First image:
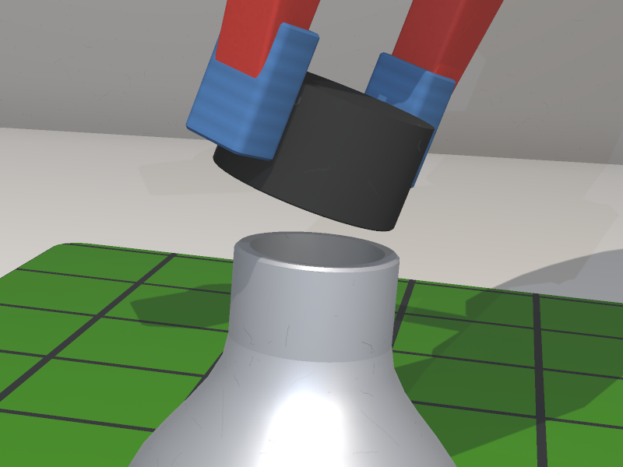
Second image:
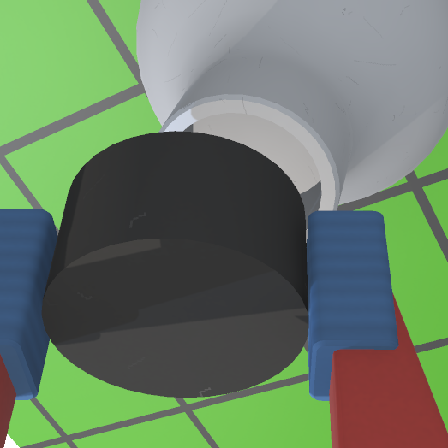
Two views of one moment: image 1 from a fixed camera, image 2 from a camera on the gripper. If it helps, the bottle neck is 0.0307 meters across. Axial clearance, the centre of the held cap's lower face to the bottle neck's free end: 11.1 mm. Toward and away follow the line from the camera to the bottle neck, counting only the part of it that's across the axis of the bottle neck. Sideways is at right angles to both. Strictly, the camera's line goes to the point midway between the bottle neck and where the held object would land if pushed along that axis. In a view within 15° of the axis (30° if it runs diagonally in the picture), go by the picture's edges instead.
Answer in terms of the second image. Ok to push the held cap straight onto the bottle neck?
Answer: Not yet. Swing the held cap's tail end 15° left and 8° closer to the camera, pivoting on its leading end. Move the held cap 0.53 cm right and 0.24 cm closer to the camera. Then guide it straight on.
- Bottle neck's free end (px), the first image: [317, 248]
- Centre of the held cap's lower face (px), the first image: [303, 193]
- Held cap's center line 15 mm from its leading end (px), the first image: [333, 115]
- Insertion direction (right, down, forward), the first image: [-0.08, 0.98, 0.21]
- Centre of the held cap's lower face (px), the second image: [187, 220]
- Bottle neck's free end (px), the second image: [242, 185]
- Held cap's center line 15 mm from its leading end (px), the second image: [179, 300]
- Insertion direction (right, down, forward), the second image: [0.19, -0.56, 0.81]
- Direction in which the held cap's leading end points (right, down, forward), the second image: [0.00, -0.73, 0.68]
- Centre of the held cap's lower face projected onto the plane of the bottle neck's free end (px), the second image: [206, 182]
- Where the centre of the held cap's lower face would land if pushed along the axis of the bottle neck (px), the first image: [298, 252]
